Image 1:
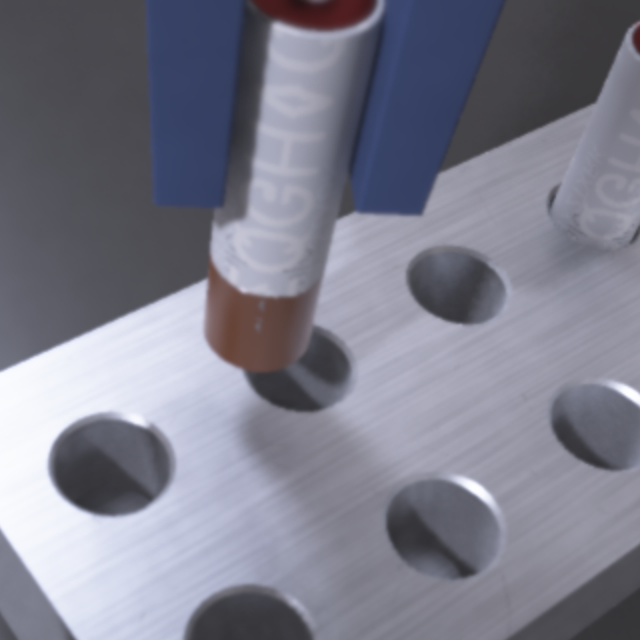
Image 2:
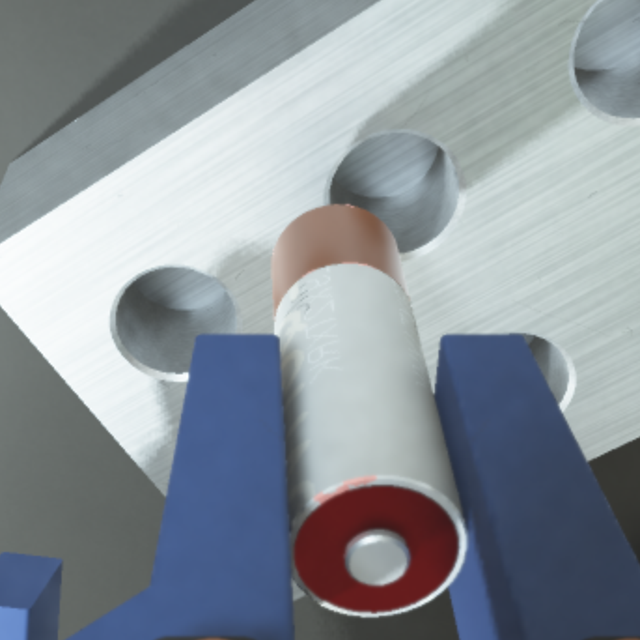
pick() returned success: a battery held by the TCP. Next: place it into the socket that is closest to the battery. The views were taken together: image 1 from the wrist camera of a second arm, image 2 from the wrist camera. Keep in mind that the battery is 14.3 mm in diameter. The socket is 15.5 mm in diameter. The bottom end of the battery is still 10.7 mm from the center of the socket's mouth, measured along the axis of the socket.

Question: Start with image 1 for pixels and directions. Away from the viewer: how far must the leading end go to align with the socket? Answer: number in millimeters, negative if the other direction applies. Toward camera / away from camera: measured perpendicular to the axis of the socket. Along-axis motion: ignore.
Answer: 4.7

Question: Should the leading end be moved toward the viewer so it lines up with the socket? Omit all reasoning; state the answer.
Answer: no
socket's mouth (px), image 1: (299, 366)
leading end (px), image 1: (256, 332)
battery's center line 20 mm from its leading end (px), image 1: (274, 220)
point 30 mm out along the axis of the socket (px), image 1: (334, 209)
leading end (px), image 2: (334, 262)
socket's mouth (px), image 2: (394, 198)
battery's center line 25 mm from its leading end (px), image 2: (351, 380)
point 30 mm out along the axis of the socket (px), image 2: (427, 322)
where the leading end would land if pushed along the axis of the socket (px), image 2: (329, 222)
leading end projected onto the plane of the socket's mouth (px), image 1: (248, 381)

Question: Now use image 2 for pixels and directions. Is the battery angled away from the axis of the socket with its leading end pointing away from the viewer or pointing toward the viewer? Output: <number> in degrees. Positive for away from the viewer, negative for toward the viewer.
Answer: 0.0
